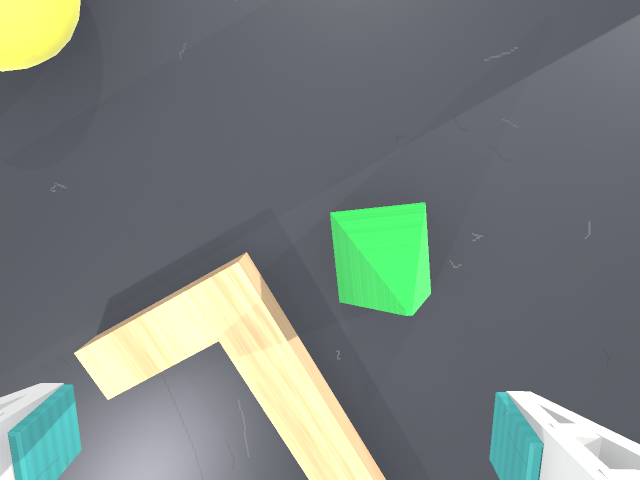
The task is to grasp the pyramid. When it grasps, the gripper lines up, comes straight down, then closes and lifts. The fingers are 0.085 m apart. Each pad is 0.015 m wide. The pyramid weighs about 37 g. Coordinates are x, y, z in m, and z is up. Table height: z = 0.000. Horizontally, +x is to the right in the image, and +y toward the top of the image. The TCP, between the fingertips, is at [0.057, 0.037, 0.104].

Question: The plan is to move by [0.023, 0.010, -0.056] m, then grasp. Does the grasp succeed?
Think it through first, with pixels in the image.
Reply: Open fingertips: [243, 287] and [501, 289]
Their height above the table: 0.048 m
Way in: clear.
The fingers overlap it by 0.022 m from their tips.
Width at the pads: 0.013 m
Once gripped, the pads press on it about 15° from head-on.
Weight: about 37 g
Center of mass: [386, 264], 0.000 m horizontally from the middle of where it's gripped
The pads can hold that.
Answer: Yes.

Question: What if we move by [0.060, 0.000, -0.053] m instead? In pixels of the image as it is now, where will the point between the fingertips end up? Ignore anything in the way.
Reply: [485, 322]

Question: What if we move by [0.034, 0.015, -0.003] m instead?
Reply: [450, 347]

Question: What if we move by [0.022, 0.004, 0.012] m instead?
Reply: [398, 445]

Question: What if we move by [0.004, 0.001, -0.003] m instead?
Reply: [304, 405]

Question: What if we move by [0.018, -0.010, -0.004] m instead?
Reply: [365, 454]

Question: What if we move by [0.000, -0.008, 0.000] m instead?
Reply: [282, 455]

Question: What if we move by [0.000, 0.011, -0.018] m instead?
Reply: [290, 334]
